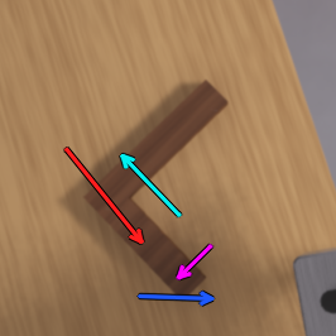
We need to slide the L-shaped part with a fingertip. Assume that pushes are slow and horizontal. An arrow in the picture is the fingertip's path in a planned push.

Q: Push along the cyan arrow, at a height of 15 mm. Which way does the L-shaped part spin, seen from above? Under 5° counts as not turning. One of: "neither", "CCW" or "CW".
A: neither
